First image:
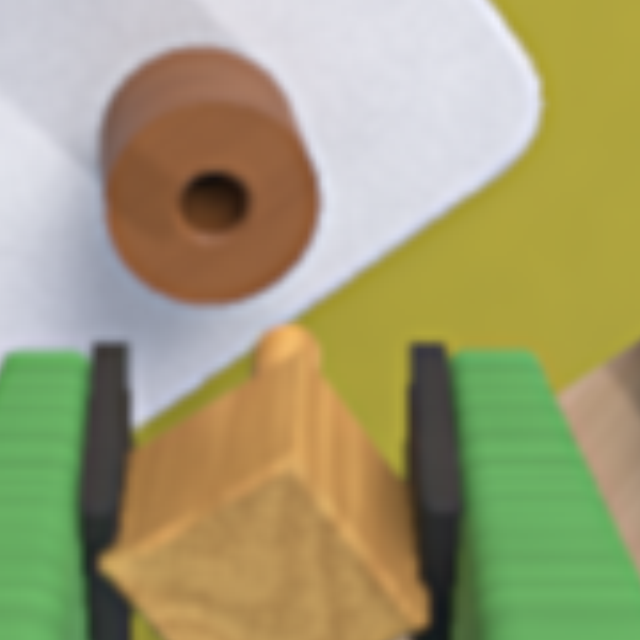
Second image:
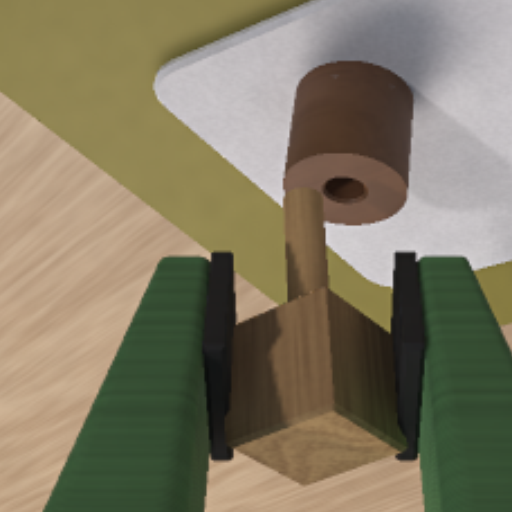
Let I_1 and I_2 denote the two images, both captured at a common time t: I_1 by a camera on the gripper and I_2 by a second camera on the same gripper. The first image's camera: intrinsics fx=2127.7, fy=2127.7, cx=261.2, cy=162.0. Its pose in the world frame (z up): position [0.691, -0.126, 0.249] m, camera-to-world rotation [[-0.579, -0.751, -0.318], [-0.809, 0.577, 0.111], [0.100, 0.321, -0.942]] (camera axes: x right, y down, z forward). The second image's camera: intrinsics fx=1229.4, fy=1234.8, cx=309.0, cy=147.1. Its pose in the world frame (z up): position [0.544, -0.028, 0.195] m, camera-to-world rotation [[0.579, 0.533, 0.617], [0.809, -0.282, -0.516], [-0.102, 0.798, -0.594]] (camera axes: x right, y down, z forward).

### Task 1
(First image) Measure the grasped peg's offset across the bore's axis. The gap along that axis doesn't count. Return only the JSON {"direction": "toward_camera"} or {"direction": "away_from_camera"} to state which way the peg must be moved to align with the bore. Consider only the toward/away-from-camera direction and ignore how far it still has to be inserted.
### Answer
{"direction": "toward_camera"}

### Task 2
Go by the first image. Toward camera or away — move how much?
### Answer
9.2 mm toward the camera.

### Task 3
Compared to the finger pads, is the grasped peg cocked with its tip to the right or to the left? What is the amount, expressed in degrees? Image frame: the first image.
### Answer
Right, 3°

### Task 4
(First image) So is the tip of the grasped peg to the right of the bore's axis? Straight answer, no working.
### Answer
Yes

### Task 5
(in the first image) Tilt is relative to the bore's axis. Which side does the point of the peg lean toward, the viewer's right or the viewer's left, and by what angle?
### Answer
The viewer's right, 9°
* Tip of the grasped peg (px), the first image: x=286, y=354
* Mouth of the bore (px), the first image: x=213, y=205
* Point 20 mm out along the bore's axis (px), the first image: x=238, y=315
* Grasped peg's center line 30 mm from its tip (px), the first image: x=264, y=591
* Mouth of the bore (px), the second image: x=345, y=190
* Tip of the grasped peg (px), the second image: x=302, y=199
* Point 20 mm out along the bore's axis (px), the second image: x=330, y=334
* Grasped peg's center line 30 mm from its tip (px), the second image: x=317, y=442
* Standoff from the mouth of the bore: 7.5 mm
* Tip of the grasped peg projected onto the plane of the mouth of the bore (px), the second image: x=309, y=147
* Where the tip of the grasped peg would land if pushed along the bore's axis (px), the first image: x=275, y=312
